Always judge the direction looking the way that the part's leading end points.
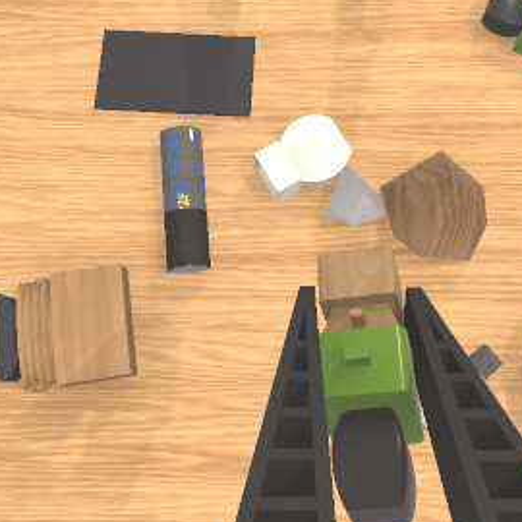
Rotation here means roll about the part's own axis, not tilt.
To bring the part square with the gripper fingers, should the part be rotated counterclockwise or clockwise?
clockwise
